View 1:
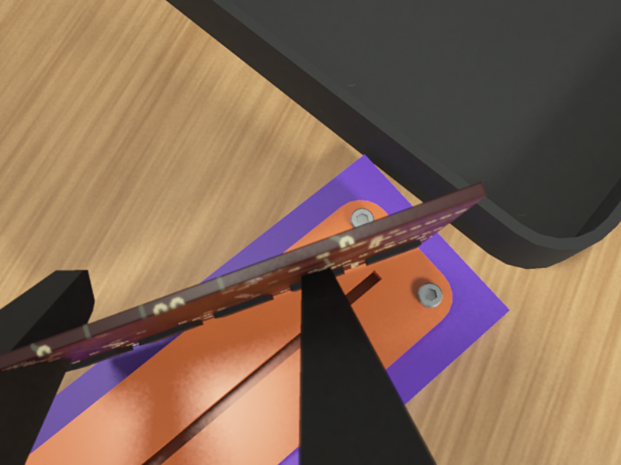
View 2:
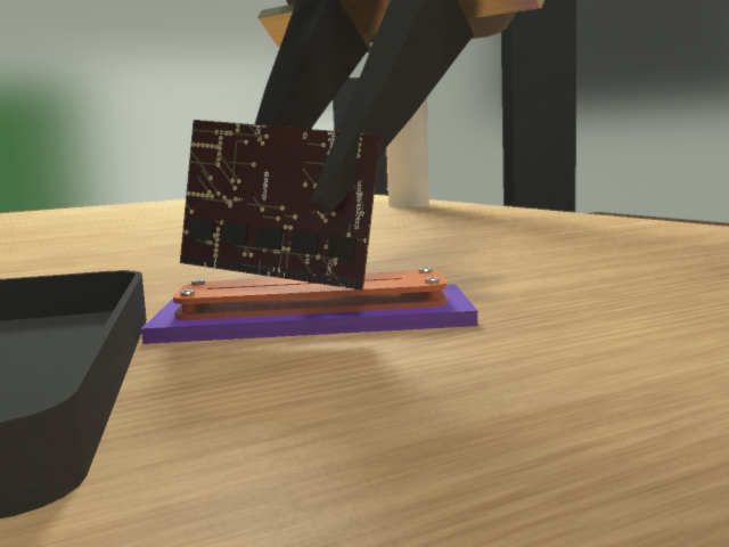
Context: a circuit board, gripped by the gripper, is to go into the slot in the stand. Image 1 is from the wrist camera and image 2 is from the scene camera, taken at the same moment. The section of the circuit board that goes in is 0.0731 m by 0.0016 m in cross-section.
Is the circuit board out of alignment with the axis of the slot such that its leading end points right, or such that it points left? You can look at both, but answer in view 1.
Right

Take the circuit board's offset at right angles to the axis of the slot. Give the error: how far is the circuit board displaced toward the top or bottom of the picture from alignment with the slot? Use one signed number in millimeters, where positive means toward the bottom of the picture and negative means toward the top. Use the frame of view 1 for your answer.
-17.2 mm

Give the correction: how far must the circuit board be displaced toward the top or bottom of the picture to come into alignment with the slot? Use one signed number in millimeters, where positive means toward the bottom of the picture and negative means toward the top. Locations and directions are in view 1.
+17.2 mm

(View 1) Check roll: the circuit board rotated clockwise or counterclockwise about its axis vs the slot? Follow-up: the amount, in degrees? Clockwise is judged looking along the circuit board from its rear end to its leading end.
Clockwise, 20°

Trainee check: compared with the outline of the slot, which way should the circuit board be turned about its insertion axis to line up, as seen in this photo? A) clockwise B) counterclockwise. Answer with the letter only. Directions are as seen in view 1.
B

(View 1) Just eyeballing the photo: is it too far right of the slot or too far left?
It's too far right.

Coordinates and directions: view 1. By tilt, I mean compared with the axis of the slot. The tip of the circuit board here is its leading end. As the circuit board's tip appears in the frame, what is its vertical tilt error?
Tip tilted up

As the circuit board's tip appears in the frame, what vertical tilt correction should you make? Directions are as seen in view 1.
Tip tilted down

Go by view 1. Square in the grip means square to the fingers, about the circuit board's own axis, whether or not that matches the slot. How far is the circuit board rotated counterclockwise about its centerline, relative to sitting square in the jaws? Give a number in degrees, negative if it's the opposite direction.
19
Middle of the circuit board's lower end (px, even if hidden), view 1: [252, 299]
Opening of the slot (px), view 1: [242, 387]
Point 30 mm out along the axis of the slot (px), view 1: [219, 384]
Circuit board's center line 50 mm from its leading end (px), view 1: [178, 302]
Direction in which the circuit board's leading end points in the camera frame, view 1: [0.07, 0.11, 0.99]
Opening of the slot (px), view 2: [305, 283]
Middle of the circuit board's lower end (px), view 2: [268, 276]
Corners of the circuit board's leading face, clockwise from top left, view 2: [182, 263], [185, 263], [359, 289], [357, 289]
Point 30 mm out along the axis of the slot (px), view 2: [300, 204]
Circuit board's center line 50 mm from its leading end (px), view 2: [282, 138]
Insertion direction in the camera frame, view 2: [0.05, 0.98, 0.17]
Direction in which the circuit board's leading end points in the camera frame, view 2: [-0.11, 0.99, 0.08]
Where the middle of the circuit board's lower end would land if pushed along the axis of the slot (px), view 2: [269, 291]
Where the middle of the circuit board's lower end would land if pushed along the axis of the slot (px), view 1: [255, 304]

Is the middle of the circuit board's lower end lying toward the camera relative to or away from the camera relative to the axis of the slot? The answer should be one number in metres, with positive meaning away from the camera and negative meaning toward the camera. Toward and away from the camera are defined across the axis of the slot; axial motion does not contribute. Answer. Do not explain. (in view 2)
-0.0108

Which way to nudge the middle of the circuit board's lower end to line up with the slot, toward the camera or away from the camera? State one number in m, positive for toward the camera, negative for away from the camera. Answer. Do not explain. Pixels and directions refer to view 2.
-0.0108
